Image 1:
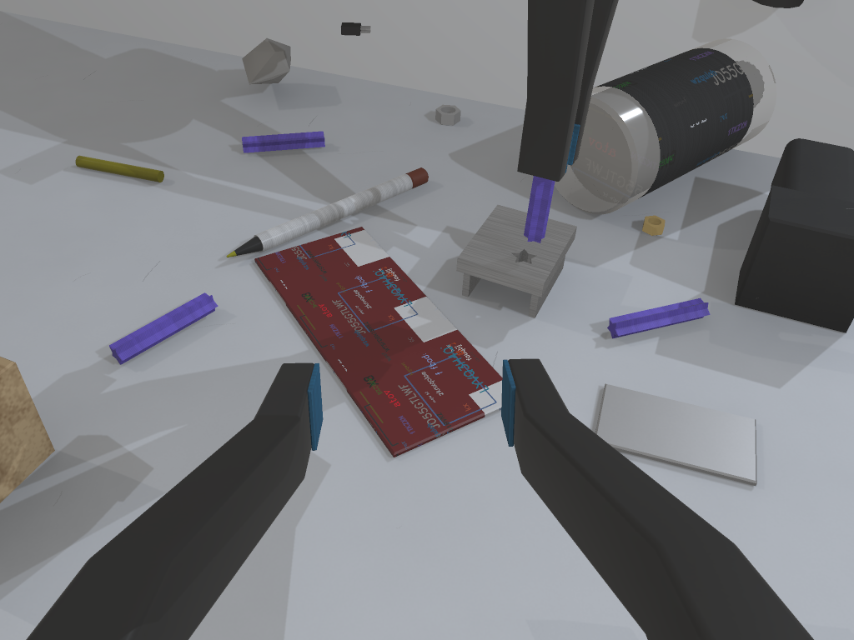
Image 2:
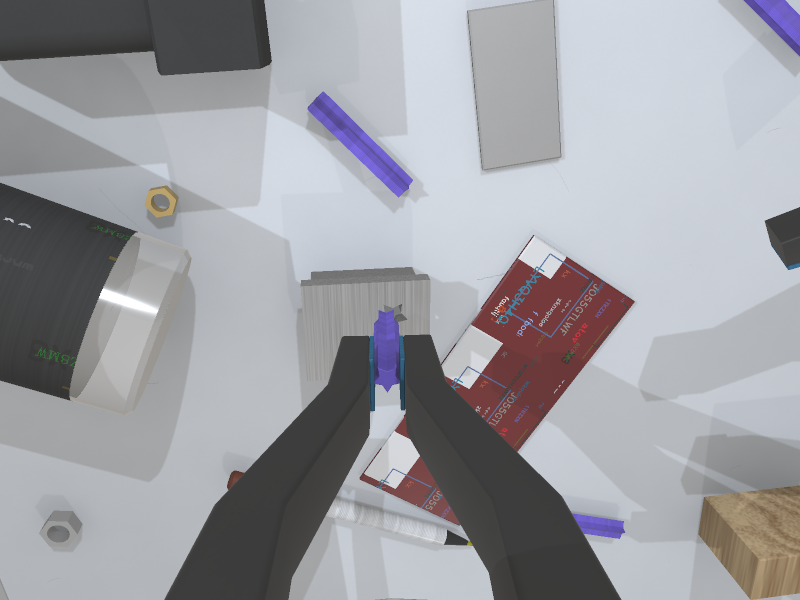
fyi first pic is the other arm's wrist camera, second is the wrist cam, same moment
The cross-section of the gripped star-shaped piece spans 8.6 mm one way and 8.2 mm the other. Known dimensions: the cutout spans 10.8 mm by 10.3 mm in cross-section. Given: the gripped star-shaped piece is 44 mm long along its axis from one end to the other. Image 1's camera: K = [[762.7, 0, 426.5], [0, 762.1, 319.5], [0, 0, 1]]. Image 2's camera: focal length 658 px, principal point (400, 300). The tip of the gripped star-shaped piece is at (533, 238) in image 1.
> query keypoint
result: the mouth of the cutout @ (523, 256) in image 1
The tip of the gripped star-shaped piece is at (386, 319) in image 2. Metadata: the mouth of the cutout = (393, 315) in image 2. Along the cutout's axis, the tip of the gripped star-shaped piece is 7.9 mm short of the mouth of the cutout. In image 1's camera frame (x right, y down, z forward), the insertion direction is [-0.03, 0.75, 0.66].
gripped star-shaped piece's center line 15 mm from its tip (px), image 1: (539, 205)
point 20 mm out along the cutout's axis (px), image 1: (529, 216)
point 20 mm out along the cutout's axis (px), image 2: (400, 338)
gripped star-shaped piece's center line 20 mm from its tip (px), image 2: (386, 343)
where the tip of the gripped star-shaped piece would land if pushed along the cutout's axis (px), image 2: (383, 310)
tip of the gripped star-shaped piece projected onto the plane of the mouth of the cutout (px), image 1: (531, 254)
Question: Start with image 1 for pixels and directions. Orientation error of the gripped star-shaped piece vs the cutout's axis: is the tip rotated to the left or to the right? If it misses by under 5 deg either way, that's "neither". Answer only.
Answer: neither
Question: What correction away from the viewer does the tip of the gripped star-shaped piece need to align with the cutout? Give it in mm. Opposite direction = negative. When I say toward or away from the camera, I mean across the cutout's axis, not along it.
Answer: -3
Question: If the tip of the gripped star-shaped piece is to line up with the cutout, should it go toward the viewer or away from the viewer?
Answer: toward
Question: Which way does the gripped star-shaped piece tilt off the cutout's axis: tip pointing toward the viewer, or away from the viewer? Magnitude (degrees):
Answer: 6 deg toward
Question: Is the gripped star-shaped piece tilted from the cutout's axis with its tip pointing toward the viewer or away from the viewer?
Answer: toward
